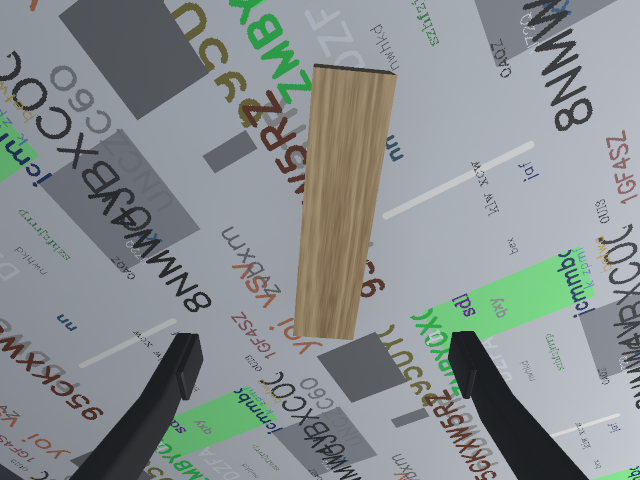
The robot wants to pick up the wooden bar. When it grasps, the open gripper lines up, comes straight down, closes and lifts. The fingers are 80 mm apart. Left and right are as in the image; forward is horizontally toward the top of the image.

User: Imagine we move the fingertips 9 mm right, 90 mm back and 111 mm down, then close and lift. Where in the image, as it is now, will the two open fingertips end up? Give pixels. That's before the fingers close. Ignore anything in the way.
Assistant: (277, 331) and (396, 331)

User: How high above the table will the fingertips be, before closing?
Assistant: 18 mm

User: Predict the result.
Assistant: It's held firmly, and lifts cleanly.

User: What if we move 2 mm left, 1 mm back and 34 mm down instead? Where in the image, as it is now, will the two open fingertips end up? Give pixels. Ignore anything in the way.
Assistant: (220, 287) and (421, 286)

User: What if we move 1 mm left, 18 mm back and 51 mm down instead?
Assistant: (233, 297) and (408, 296)

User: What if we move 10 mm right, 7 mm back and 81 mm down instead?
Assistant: (265, 245) and (422, 244)

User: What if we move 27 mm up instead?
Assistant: (173, 419) and (479, 417)
